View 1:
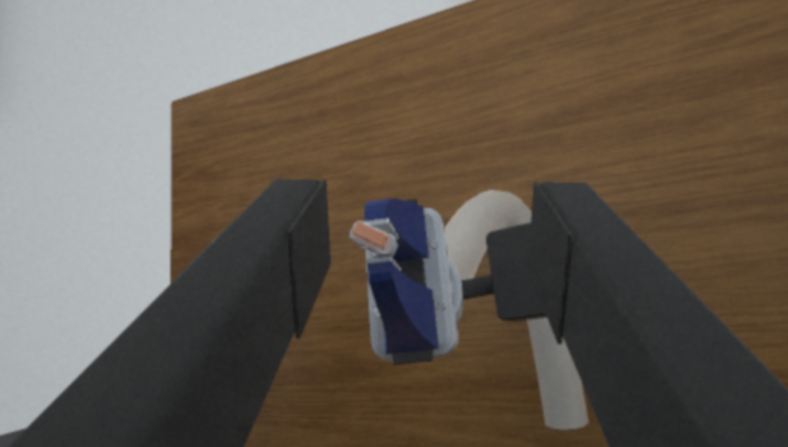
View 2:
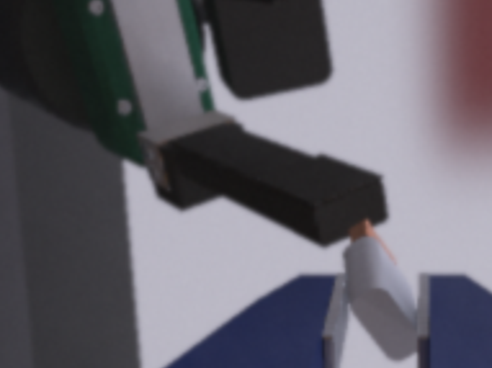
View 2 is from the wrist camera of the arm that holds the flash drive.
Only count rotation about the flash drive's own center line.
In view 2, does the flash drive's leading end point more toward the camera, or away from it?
away
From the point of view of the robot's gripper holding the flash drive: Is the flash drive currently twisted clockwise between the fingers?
no
